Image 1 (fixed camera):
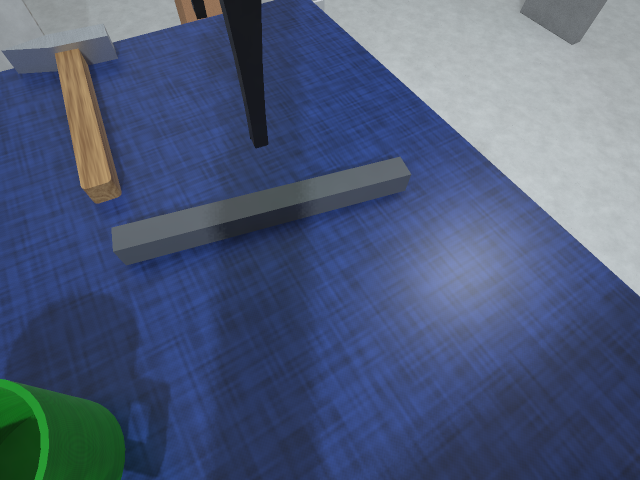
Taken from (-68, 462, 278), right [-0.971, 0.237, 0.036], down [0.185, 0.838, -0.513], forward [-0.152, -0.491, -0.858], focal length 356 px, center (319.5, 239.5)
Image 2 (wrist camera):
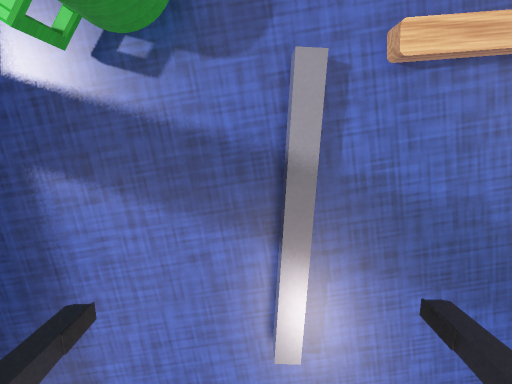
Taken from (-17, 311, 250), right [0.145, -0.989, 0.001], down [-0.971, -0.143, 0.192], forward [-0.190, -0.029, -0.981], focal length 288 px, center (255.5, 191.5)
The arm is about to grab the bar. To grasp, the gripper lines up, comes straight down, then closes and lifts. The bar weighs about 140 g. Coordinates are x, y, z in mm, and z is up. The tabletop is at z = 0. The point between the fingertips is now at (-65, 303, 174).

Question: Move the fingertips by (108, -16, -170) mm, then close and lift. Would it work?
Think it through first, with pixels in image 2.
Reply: Open fingertips: (237, 65) and (354, 64)
Their height above the table: 4 mm
Way in: clear.
The fingers overlap it by 20 mm from their tips.
Width at the pads: 23 mm
Once gripped, the pads press on it head-on.
Weight: about 140 g
Center of mass: (296, 218), 126 mm horizontally from the middle of where it's gripped
The pads can hold that.
Answer: Yes.

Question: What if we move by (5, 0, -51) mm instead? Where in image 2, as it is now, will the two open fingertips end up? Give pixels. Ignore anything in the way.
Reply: (156, 234) and (361, 232)

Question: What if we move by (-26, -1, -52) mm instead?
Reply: (154, 295) and (348, 293)

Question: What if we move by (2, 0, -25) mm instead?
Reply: (132, 267) and (384, 264)

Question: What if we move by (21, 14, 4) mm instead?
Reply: (35, 241) and (396, 237)
